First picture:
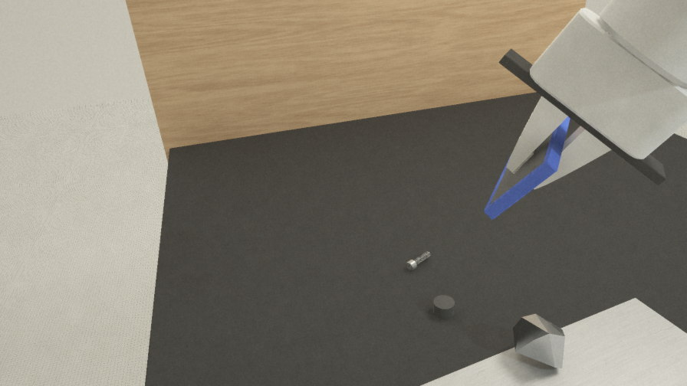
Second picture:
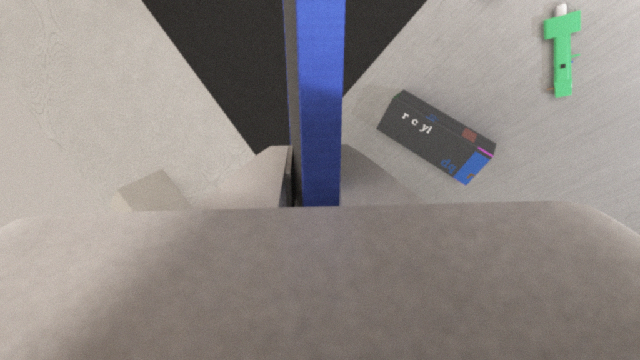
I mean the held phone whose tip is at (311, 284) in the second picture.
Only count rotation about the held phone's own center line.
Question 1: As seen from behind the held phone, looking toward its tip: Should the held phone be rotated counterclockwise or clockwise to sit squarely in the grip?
Clockwise
